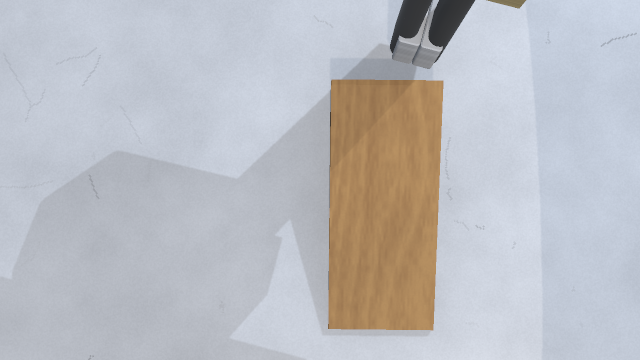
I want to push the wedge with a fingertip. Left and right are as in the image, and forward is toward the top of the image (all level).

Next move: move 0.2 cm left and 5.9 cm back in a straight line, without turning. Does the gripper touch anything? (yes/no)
yes
